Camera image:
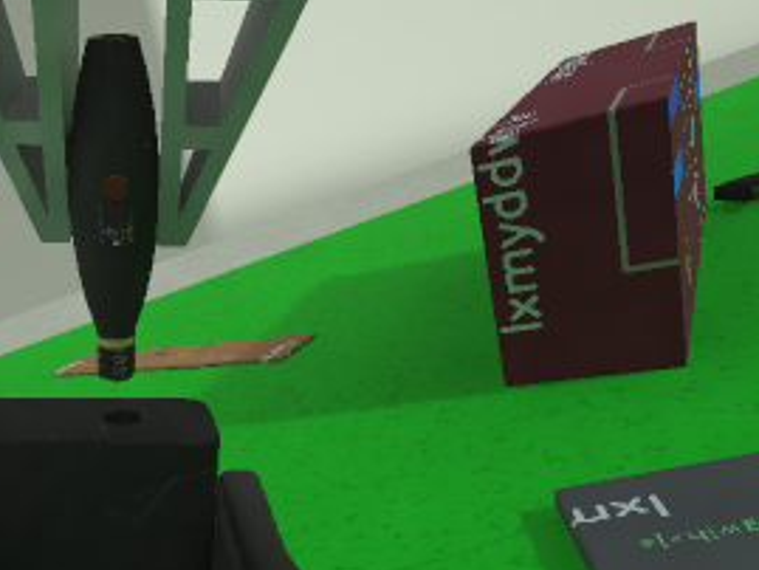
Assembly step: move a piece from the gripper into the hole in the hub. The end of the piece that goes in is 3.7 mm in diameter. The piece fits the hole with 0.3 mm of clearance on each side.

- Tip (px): [116, 373]
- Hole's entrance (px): [122, 416]
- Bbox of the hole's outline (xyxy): [101, 410, 143, 423]
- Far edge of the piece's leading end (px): [116, 365]
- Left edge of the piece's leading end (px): [97, 373]
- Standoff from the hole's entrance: 4.1 mm
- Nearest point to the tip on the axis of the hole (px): [123, 377]
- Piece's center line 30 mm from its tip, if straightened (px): [120, 36]
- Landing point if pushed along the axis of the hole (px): [115, 412]
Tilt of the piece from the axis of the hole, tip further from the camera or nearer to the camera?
Further
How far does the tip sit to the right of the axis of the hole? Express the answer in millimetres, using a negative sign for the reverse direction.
-0.7
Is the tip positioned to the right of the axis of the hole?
No
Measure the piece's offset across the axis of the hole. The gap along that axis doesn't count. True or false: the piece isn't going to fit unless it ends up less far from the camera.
True
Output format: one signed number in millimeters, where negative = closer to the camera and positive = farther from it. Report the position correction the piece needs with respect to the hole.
-1.4
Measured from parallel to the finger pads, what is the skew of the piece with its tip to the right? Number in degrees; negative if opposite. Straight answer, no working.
2
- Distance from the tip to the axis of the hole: 1.5 mm
